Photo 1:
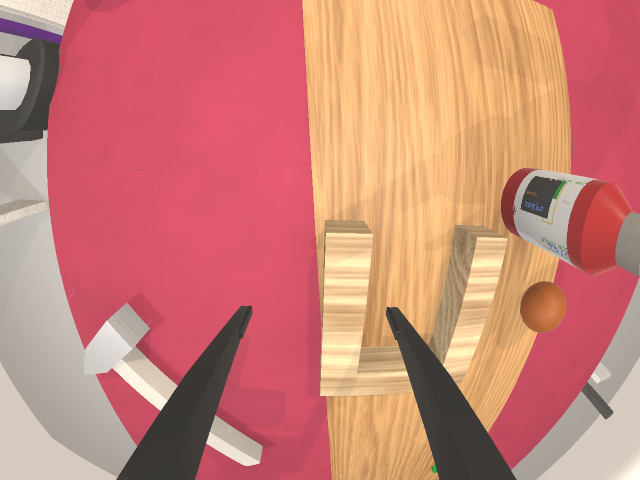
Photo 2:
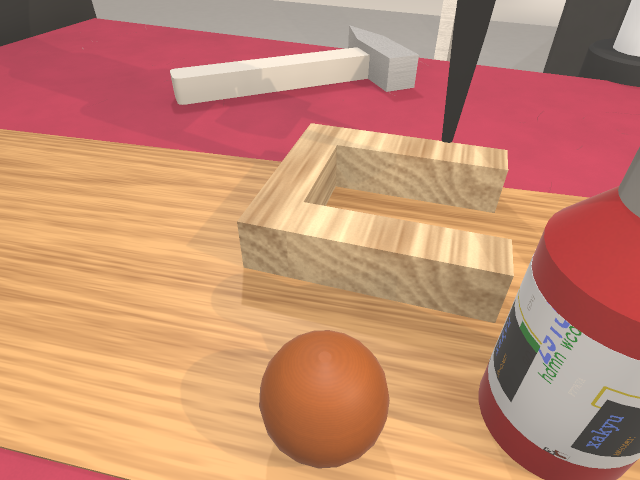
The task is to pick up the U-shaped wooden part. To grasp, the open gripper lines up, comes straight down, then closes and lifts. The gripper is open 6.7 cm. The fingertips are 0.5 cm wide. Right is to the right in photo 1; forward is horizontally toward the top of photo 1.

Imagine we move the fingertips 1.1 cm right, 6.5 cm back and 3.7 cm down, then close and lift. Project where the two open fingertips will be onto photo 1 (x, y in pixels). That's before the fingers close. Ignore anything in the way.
(289, 357) and (380, 357)

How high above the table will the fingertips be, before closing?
0.8 cm

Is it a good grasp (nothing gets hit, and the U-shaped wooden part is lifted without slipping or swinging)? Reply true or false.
false
